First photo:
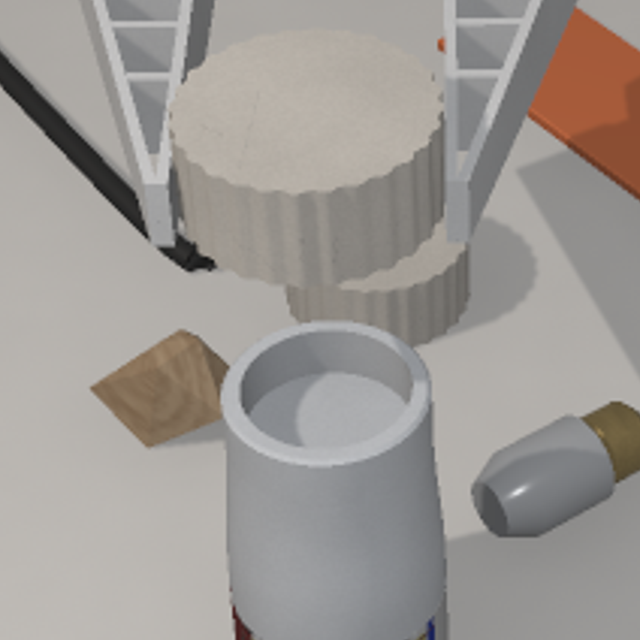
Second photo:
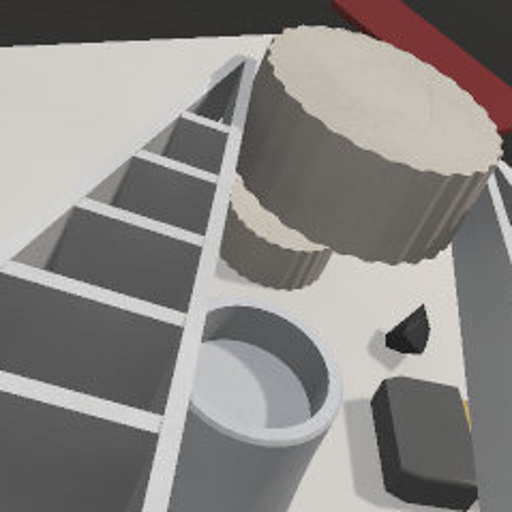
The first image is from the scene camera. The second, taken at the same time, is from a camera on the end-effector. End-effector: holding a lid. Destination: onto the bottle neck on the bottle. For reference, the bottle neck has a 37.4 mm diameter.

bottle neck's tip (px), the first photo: (326, 387)
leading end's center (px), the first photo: (313, 199)
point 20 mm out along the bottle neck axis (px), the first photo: (320, 302)
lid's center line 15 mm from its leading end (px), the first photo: (307, 126)
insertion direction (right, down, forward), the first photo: [-0.01, 0.77, 0.64]
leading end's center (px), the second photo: (344, 179)
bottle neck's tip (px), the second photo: (258, 363)
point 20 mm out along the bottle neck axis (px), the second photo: (293, 292)
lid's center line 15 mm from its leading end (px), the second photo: (378, 112)
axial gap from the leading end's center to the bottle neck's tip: 45.1 mm
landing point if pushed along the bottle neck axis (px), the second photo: (258, 350)
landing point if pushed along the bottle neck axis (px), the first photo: (326, 400)
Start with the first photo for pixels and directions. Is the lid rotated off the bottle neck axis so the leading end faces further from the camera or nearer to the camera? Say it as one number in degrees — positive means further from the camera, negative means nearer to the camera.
1
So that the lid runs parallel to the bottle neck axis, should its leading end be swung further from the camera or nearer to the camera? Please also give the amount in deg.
nearer, 1 degree
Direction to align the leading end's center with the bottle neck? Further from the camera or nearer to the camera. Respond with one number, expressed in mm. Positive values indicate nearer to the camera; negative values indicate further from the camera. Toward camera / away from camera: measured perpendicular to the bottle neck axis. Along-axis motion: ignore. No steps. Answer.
-3.3
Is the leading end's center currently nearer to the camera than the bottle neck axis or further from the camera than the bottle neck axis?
nearer
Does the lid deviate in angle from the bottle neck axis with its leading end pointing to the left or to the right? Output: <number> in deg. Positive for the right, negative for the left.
1
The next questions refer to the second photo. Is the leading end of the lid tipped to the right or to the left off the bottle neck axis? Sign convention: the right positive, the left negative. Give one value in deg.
0
